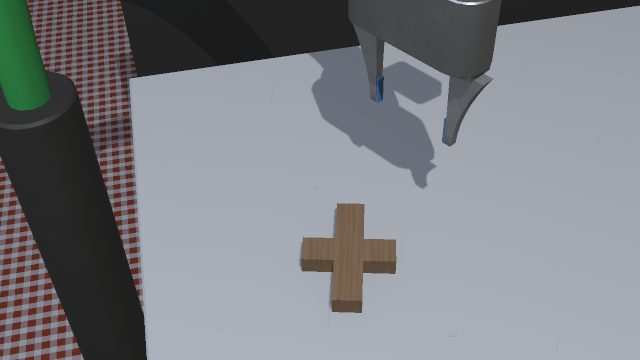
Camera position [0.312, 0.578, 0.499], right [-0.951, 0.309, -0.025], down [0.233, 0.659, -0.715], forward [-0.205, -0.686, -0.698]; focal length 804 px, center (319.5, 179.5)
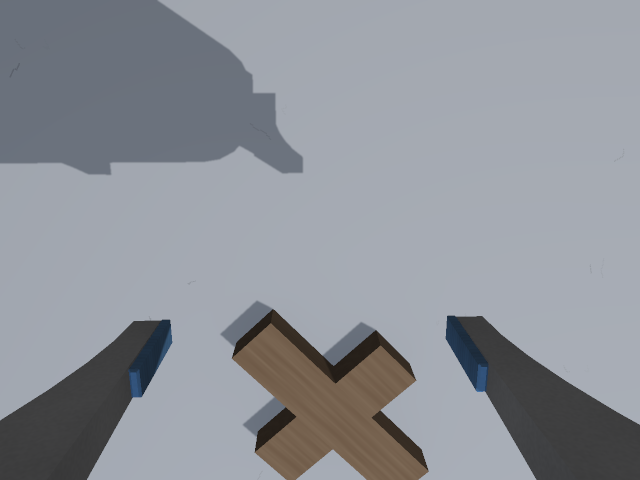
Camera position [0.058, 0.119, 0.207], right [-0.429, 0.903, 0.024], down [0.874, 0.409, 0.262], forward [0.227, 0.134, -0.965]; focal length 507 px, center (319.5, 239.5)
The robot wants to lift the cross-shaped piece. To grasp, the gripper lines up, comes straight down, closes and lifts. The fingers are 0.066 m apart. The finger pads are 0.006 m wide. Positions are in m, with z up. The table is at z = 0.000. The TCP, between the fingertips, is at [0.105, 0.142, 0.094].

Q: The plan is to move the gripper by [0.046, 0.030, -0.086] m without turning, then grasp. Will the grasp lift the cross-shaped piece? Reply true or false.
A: false

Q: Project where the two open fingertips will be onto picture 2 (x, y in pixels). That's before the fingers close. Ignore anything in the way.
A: [250, 359] and [402, 357]

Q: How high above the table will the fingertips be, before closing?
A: 0.008 m

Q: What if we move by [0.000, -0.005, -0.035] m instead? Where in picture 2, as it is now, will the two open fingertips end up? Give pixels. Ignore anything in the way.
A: [186, 274] and [401, 271]

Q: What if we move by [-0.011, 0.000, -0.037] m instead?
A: [216, 247] and [431, 245]

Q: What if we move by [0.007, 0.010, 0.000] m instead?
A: [200, 371] and [467, 366]

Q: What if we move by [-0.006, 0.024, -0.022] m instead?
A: [279, 312] and [508, 309]

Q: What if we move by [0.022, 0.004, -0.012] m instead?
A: [167, 382] and [408, 378]

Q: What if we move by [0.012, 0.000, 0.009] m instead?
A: [141, 393] and [430, 388]

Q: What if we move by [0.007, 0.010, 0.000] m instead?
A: [199, 368] and [467, 364]
